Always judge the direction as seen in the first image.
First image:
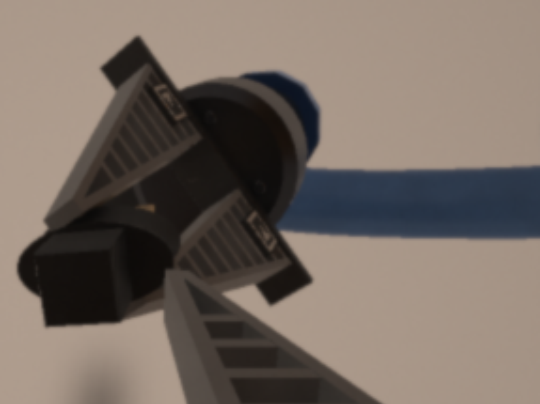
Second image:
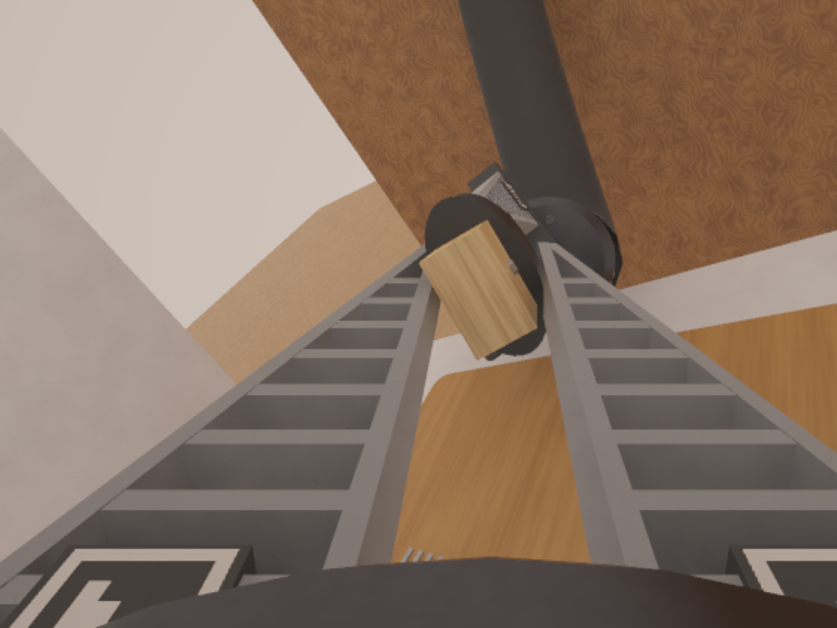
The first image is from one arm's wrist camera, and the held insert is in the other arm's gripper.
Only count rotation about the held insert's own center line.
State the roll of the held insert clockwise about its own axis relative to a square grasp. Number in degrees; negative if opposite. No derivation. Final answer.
30
